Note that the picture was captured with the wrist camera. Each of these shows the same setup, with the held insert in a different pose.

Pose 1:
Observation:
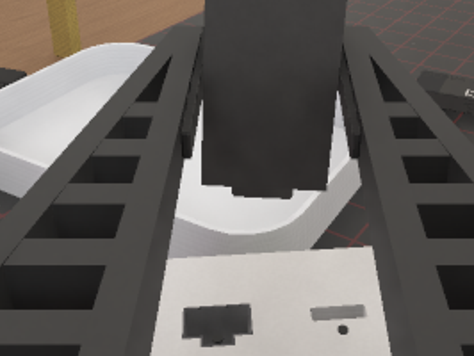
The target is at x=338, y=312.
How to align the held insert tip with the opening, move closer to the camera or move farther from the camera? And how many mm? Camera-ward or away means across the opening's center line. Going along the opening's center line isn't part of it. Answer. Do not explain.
Farther, 2 mm
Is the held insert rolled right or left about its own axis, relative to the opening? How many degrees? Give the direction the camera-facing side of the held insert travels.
Left, 5°
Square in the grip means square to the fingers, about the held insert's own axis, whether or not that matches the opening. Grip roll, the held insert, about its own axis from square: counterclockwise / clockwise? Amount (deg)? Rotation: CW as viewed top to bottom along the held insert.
0°
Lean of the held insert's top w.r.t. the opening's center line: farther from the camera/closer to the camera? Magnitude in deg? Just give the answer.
0°
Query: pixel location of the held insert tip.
x=262, y=192
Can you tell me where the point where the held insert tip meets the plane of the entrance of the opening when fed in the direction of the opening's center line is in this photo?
x=263, y=318
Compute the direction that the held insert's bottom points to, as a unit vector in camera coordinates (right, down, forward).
[-0.06, 0.91, 0.41]

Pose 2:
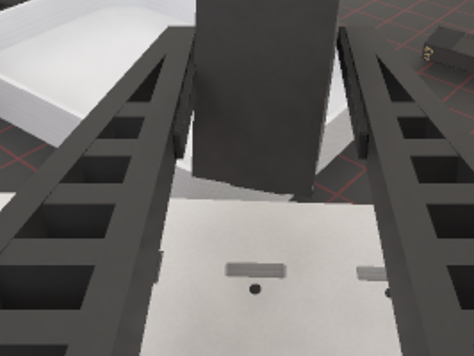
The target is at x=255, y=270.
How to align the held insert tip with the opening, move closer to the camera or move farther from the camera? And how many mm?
Closer, 8 mm
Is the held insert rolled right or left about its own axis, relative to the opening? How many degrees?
Left, 10°
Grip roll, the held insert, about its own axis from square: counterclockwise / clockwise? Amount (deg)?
Clockwise, 10°
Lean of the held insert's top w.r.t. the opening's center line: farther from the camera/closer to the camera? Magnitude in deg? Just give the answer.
Closer, 2°
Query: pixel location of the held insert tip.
x=258, y=185
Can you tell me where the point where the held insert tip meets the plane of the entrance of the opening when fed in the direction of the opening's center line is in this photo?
x=256, y=239
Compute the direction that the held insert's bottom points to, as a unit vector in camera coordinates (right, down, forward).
[-0.08, 0.86, 0.51]

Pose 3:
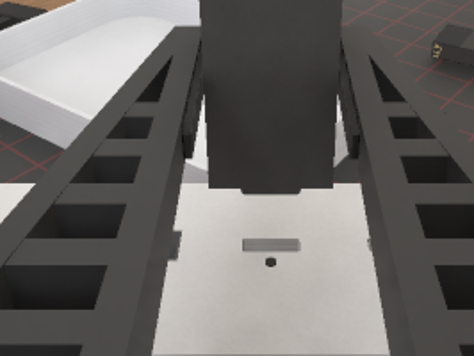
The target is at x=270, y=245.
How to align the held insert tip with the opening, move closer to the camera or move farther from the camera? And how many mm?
0 mm
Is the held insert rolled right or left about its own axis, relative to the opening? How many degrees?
0°
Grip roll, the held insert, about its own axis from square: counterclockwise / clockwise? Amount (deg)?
0°
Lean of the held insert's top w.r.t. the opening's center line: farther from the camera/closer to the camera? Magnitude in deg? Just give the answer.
0°
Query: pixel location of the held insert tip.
x=270, y=189
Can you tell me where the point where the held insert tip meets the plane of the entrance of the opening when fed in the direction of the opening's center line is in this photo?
x=270, y=245
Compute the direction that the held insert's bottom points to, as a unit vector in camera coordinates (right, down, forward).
[0.00, 0.89, 0.46]

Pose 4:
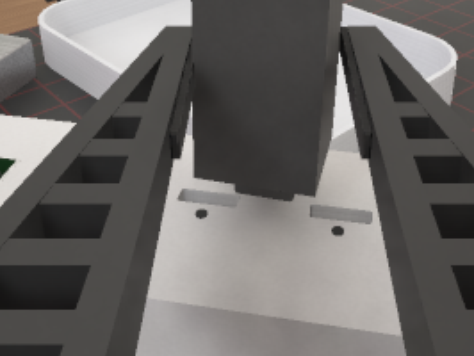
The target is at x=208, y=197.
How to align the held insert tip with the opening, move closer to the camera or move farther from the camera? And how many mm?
Farther, 2 mm
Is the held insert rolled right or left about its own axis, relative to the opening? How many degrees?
Left, 2°
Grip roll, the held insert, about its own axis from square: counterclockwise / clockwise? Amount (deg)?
Clockwise, 12°
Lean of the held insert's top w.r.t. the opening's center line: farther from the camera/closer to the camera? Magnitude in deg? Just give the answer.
Farther, 3°
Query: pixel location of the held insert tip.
x=265, y=192
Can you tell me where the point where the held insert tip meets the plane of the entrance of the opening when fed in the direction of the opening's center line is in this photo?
x=265, y=201
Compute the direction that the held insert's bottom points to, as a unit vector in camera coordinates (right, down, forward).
[-0.04, 0.91, 0.41]

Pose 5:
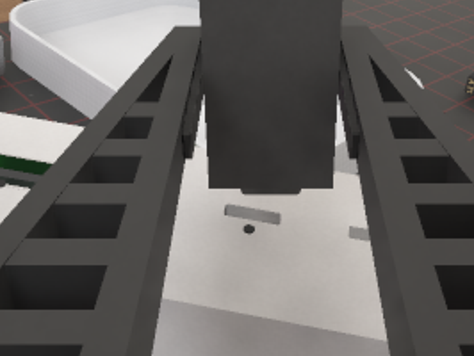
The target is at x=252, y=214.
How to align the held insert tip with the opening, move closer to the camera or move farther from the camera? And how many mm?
Farther, 3 mm
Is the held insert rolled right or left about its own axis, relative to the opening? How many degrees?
Right, 8°
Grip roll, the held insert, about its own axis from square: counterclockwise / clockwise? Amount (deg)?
0°
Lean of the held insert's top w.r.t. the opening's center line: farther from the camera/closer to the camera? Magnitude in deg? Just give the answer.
Closer, 2°
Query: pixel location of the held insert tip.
x=270, y=189
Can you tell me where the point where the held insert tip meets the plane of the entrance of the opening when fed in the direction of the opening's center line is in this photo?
x=265, y=227
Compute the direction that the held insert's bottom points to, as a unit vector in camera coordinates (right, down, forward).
[0.00, 0.89, 0.46]

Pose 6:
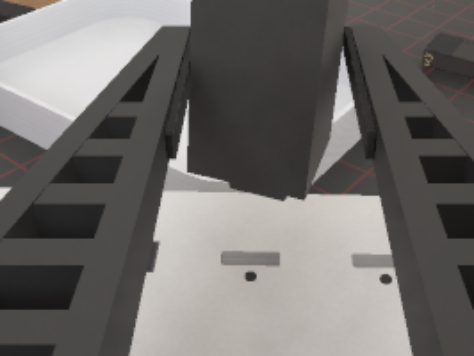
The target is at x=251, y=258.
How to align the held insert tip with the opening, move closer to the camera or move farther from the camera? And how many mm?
Closer, 4 mm
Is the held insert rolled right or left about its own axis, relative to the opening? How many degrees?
Left, 16°
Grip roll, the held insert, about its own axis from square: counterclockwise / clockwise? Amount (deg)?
Clockwise, 16°
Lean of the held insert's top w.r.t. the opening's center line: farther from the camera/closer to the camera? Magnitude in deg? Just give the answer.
Farther, 1°
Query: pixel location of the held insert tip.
x=259, y=189
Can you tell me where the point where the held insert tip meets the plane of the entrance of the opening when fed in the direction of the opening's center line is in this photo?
x=257, y=242
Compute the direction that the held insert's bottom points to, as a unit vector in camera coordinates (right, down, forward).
[-0.07, 0.89, 0.45]

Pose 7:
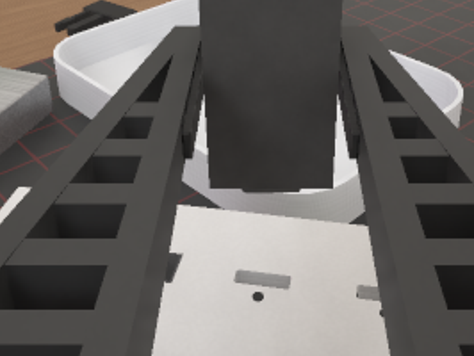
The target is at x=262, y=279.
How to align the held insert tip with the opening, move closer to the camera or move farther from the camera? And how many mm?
Closer, 1 mm
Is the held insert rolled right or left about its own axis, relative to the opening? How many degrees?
Right, 10°
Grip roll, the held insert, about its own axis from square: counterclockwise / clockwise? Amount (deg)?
0°
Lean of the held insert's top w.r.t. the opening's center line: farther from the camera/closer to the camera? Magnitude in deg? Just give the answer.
Closer, 2°
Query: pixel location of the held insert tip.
x=271, y=187
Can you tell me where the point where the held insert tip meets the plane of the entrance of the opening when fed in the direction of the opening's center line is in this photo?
x=271, y=277
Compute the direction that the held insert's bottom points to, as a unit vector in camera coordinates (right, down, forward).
[0.00, 0.87, 0.49]

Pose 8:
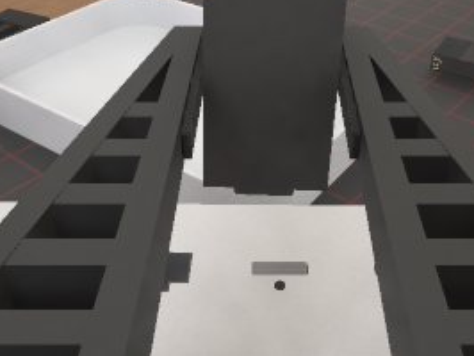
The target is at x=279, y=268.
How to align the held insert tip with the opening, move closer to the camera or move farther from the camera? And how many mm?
Farther, 1 mm
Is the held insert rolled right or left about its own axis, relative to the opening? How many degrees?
0°
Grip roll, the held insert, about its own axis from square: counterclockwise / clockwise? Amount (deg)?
0°
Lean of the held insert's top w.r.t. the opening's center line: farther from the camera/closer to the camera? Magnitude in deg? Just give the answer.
Farther, 1°
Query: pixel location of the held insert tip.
x=263, y=189
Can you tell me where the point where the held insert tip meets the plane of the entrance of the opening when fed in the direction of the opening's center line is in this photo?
x=262, y=271
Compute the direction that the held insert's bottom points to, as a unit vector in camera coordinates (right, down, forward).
[-0.05, 0.89, 0.45]
